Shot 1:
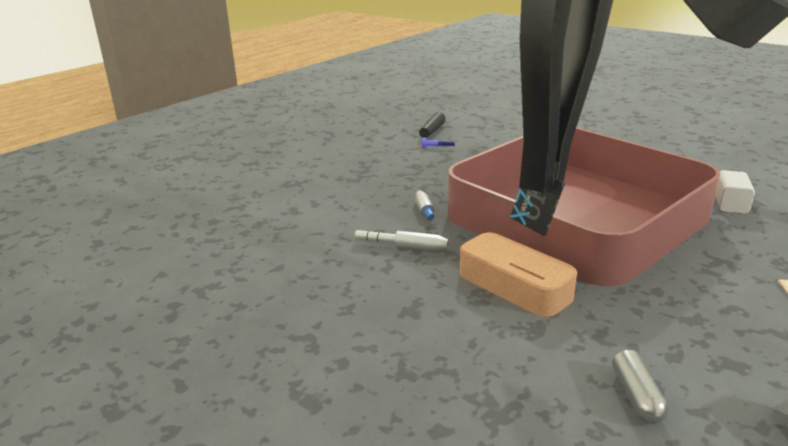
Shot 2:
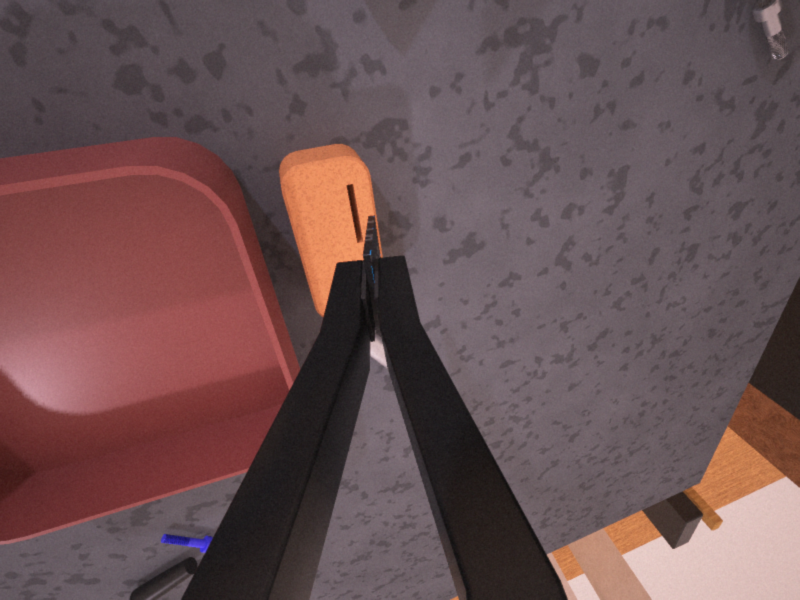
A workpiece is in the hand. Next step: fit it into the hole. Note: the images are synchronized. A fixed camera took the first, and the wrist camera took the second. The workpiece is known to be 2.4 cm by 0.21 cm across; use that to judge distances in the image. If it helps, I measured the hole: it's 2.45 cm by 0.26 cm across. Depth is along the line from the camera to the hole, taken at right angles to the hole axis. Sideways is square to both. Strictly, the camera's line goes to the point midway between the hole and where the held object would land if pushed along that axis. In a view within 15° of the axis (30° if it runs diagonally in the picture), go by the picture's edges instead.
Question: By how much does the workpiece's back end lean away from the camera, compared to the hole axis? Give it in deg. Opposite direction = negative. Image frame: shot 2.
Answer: -10.6
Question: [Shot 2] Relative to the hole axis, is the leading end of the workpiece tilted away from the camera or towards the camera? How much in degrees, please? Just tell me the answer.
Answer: 10.6° away
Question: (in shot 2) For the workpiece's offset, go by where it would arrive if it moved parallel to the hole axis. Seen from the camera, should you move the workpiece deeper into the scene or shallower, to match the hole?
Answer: Shallower
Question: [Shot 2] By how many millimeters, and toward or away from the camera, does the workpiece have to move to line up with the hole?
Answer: 1.4 mm toward the camera.
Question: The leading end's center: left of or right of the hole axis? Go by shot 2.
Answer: right
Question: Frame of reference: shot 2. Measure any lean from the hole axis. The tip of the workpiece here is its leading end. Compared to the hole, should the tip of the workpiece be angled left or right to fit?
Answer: Left.
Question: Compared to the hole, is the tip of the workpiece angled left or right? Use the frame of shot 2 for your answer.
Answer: Right.
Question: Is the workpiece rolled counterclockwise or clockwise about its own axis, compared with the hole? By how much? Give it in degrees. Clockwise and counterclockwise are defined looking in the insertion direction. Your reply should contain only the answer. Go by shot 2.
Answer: 0.8° clockwise
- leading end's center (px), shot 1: [527, 226]
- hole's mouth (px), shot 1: [526, 271]
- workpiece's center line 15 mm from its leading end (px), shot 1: [535, 202]
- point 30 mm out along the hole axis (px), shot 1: [530, 225]
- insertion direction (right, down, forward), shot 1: [0.02, 0.88, 0.47]
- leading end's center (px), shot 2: [376, 250]
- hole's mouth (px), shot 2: [355, 214]
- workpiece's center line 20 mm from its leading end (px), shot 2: [374, 276]
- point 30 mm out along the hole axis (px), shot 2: [372, 249]
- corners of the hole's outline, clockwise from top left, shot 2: [346, 185], [353, 183], [363, 241], [357, 243]
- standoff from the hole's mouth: 29.4 mm
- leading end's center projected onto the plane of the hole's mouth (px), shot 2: [359, 216]
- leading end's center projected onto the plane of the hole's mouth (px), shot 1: [523, 271]
